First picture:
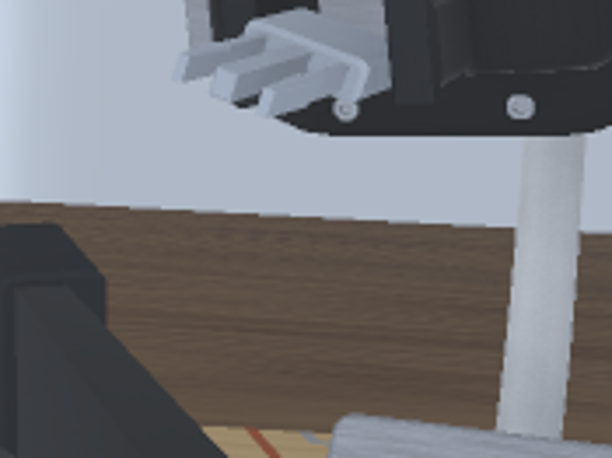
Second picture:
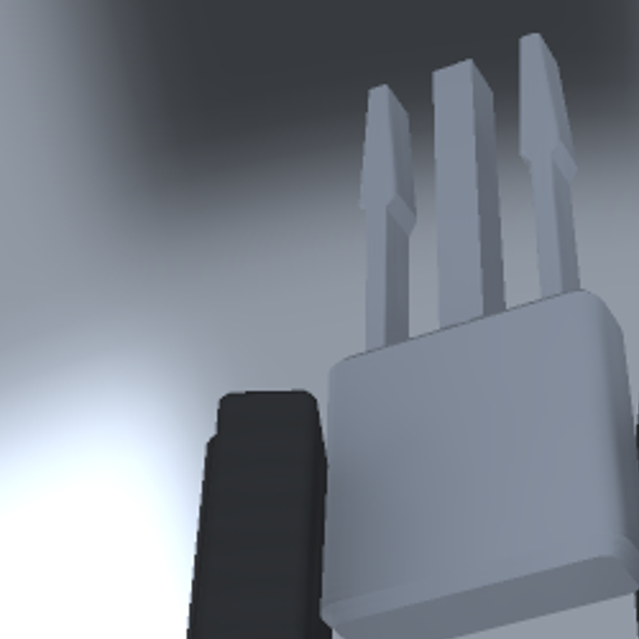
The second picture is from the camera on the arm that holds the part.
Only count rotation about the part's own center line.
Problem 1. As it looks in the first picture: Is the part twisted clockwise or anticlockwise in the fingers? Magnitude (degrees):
clockwise, 23 deg
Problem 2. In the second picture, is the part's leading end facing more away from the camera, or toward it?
away
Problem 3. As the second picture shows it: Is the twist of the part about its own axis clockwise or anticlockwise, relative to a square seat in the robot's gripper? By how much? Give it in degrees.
anticlockwise, 23 deg
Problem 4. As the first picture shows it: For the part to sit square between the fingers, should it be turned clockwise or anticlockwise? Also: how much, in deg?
anticlockwise, 23 deg
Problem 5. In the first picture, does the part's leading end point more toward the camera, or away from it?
toward
